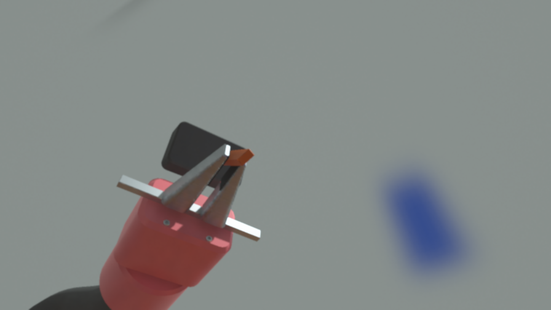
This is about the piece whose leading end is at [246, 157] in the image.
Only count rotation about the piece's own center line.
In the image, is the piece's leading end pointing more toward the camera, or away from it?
toward
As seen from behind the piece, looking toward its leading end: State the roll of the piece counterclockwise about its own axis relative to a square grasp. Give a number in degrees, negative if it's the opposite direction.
25
